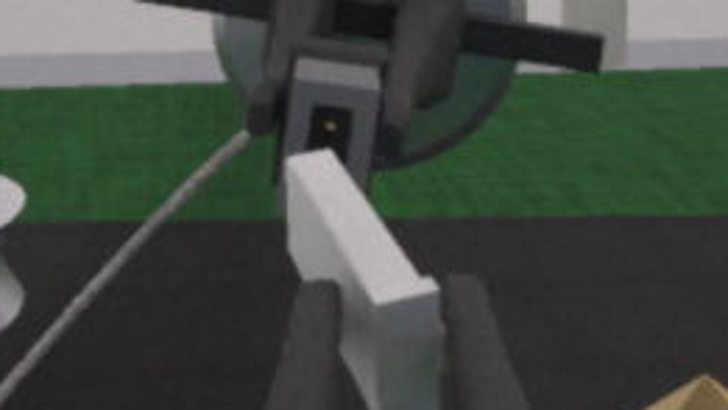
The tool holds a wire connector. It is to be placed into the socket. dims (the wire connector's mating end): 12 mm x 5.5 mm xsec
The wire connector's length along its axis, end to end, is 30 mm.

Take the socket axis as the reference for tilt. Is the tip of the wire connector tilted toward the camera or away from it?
toward
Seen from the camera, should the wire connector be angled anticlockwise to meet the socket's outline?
No
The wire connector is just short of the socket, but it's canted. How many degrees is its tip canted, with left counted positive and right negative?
+20°
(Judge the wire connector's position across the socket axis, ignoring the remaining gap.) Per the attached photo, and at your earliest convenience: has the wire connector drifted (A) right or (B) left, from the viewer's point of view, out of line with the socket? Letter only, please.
B
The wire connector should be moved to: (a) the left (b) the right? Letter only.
b
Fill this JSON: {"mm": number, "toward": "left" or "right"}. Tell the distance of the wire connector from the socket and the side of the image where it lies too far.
{"mm": 1.7, "toward": "left"}
